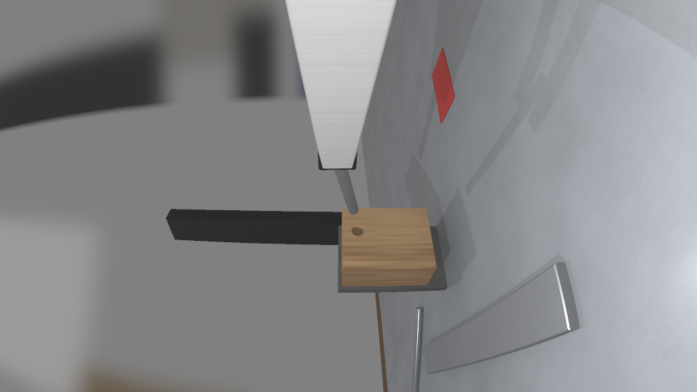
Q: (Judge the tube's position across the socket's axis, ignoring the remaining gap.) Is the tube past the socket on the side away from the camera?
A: Yes
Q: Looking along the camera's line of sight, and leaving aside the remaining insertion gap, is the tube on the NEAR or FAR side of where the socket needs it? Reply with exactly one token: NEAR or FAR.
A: FAR
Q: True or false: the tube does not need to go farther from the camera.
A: True
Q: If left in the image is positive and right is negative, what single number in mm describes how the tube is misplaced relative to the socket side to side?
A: +4 mm
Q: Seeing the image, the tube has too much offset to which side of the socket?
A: The left
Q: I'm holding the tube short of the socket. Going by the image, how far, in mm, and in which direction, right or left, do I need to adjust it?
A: 4 mm, right
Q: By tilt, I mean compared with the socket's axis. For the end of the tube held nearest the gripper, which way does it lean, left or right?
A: left
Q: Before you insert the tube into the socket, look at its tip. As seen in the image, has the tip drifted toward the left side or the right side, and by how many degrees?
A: The right side, 9 degrees
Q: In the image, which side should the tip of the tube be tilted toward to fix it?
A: Left
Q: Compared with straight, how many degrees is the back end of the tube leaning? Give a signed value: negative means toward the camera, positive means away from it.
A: -14°
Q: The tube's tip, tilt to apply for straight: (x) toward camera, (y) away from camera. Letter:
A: x
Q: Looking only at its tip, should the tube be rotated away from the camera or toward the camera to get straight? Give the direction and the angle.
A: Toward the camera, 14°
